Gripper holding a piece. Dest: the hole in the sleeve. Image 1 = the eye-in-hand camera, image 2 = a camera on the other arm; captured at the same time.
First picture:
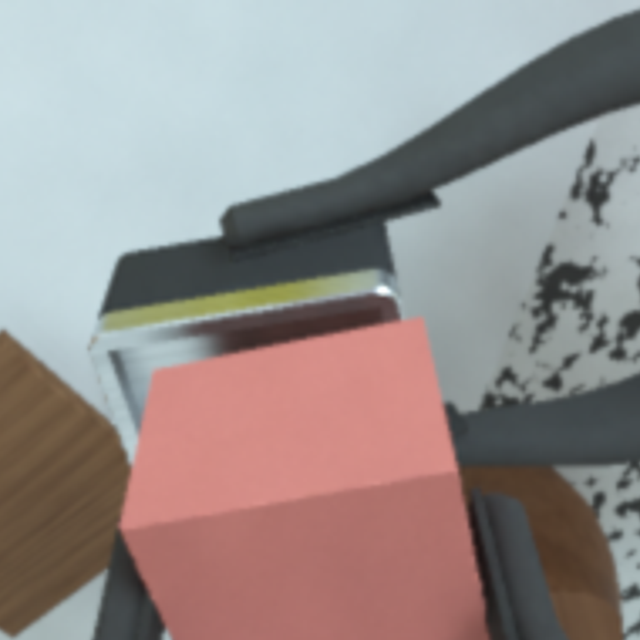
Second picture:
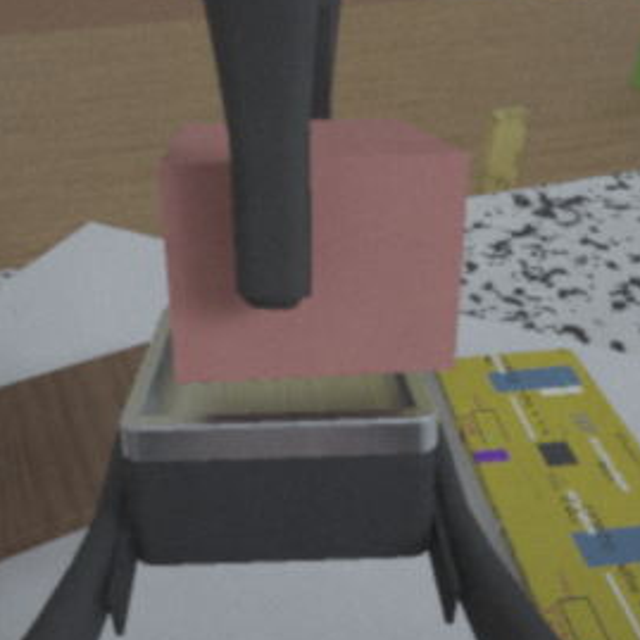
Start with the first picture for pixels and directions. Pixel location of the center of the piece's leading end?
[316, 445]

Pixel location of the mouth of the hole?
[270, 434]

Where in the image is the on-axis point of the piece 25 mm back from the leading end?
[321, 602]

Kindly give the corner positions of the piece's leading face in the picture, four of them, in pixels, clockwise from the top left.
[153, 368], [422, 315], [461, 514], [226, 555]

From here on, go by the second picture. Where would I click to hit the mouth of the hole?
[277, 348]

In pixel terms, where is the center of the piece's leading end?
[303, 320]

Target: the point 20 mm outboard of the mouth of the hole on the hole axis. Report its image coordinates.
[274, 228]

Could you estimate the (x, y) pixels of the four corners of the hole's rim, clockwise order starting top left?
[177, 306], [374, 301], [417, 408], [139, 416]

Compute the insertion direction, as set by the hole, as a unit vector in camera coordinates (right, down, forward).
[0.02, 0.95, 0.31]

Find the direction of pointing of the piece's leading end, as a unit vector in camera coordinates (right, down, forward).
[0.02, 0.95, 0.31]

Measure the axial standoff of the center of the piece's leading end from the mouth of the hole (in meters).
0.0081 m

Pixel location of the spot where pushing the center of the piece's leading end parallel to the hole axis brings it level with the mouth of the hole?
[304, 369]

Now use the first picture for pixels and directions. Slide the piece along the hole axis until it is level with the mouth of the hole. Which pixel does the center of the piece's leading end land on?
[314, 406]

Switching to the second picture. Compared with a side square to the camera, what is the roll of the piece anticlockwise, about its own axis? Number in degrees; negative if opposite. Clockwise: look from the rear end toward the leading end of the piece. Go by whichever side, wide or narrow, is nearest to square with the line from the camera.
+5

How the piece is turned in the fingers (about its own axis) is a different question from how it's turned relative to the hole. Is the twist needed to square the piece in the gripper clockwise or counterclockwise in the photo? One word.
clockwise

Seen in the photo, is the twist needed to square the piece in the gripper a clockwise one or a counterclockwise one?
It's a clockwise twist.

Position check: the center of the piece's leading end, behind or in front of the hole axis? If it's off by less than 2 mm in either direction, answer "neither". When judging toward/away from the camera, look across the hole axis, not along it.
In front

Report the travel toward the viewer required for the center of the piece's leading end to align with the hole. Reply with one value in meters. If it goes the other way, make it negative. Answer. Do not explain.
-0.0070

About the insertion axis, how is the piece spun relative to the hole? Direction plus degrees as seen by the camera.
CCW 3°

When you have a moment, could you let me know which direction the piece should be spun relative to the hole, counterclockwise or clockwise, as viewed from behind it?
Clockwise
